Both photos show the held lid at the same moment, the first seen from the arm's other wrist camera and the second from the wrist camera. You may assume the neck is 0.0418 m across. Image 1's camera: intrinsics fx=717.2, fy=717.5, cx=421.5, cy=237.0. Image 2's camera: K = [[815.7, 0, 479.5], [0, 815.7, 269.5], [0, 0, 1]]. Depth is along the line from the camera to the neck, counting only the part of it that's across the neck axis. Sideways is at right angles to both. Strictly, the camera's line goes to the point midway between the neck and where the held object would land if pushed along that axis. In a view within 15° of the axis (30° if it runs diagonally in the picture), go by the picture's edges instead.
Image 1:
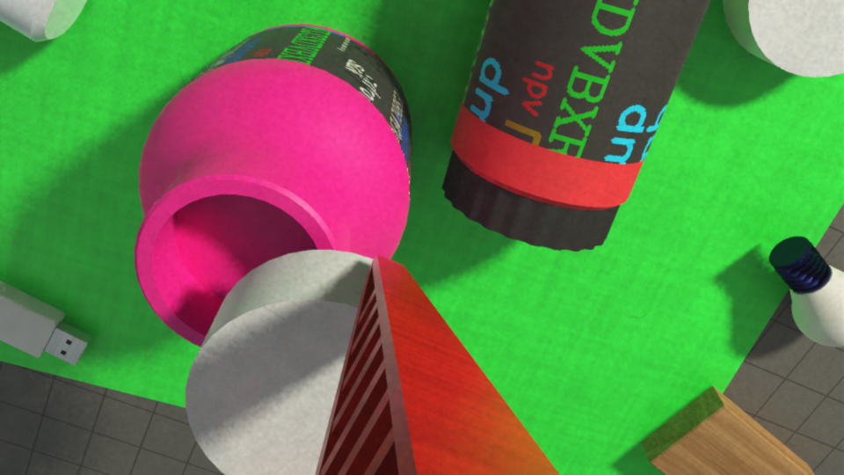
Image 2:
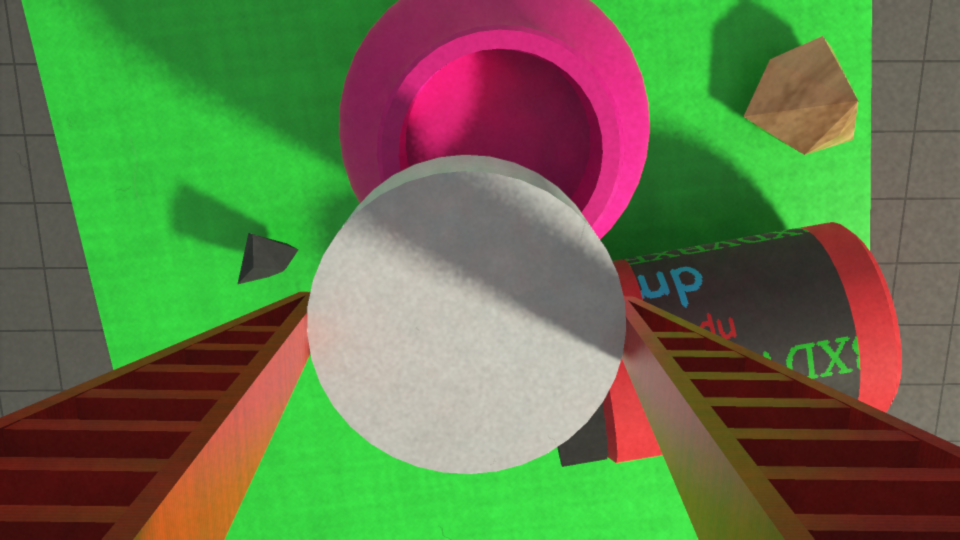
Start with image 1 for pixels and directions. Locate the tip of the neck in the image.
[238, 273]
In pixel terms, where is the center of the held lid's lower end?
[329, 352]
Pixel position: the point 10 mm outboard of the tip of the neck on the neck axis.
[226, 299]
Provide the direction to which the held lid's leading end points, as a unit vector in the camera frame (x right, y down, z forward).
[0.00, -0.43, 0.90]
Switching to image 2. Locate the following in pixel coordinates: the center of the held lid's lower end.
[467, 293]
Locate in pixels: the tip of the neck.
[500, 154]
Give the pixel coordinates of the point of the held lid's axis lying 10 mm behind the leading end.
[467, 311]
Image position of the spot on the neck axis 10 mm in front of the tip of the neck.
[503, 161]
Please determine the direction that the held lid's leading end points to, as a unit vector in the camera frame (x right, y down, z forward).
[-0.01, -0.26, 0.97]
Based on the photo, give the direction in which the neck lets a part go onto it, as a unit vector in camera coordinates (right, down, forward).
[-0.01, -0.26, 0.97]
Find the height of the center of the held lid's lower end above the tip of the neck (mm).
6 mm
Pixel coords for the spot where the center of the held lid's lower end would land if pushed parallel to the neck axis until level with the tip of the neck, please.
[467, 283]
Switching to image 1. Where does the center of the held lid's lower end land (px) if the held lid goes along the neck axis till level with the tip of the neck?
[332, 335]
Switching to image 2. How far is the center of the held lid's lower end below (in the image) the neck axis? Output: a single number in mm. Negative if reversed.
23
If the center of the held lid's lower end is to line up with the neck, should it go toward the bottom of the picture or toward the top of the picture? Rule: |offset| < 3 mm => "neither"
Up
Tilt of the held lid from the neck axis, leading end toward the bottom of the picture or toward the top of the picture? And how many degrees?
0 deg
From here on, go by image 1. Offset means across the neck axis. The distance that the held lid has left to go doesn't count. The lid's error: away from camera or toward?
Away from the camera.
